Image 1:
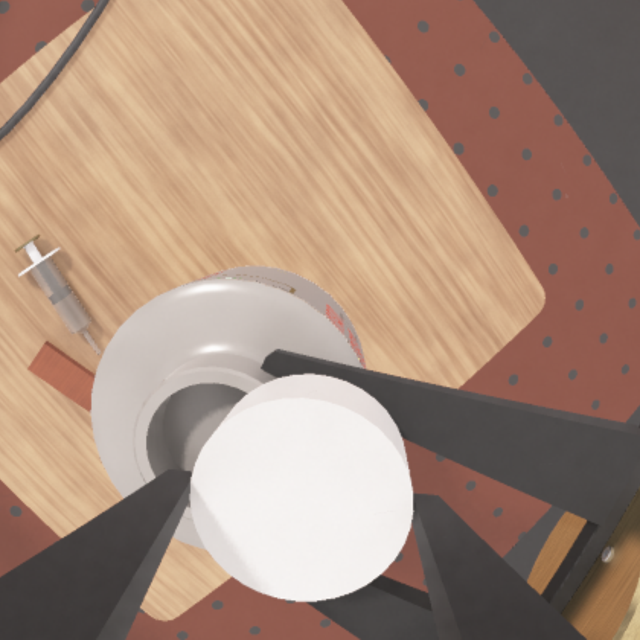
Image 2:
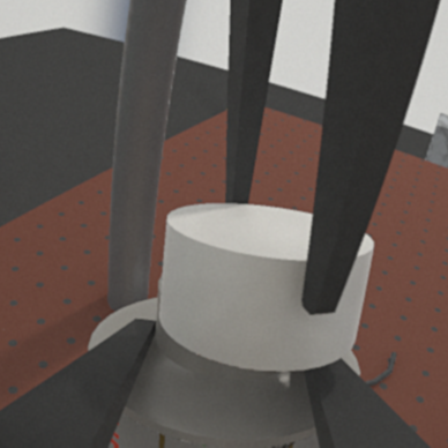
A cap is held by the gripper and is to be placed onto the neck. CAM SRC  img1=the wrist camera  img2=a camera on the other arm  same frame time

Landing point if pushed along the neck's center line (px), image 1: [309, 466]
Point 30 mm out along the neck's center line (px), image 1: [190, 492]
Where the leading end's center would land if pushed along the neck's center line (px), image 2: [257, 326]
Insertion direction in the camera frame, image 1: [0.04, -0.07, 1.00]
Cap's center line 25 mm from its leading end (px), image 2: [270, 233]
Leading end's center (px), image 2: [257, 321]
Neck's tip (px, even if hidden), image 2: [233, 286]
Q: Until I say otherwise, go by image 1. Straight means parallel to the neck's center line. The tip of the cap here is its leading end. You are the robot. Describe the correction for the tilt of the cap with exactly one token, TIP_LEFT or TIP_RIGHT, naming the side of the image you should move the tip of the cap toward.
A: TIP_LEFT
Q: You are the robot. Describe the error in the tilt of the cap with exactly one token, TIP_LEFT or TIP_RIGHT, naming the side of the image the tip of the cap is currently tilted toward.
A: TIP_RIGHT
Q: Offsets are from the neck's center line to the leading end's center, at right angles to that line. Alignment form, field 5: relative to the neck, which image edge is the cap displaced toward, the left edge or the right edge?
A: Right edge
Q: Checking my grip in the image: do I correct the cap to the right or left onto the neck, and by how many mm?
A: Left, 26.3 mm
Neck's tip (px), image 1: [213, 450]
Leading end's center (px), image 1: [309, 468]
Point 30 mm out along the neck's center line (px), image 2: [245, 194]
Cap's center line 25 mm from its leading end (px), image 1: [300, 503]
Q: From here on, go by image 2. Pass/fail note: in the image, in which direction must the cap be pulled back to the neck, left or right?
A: Left
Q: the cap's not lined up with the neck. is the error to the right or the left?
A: to the right
